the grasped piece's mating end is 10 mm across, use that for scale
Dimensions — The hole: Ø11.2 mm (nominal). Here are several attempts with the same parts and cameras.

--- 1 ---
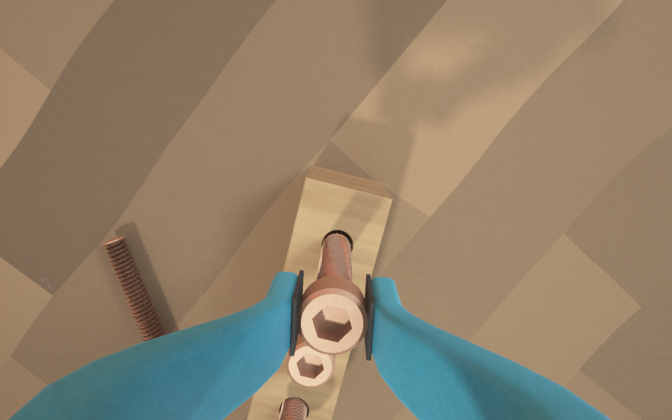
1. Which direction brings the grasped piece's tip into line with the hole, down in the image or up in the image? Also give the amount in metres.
0.000 m
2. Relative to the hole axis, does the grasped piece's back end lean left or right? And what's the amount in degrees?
0 deg
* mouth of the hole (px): [337, 245]

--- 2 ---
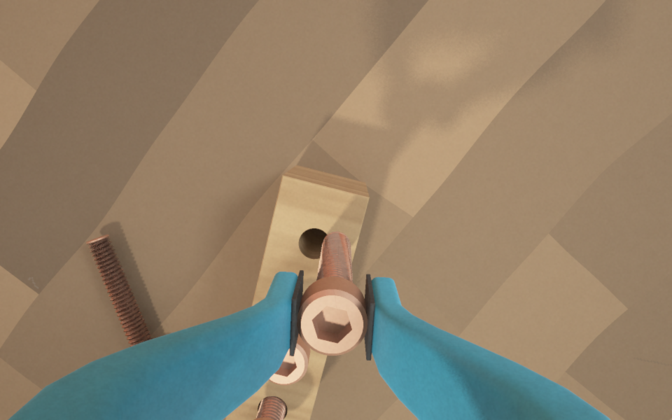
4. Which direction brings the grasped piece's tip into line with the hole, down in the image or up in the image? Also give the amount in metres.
0.000 m
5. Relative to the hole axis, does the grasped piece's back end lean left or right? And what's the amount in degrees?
right, 1 deg
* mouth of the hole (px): [314, 243]

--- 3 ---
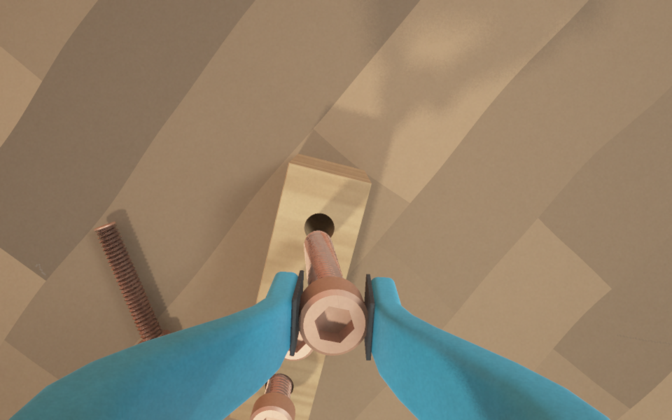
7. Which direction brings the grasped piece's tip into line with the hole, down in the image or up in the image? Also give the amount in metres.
up, 0.003 m
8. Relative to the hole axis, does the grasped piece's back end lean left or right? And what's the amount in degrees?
right, 5 deg
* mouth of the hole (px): [319, 228]
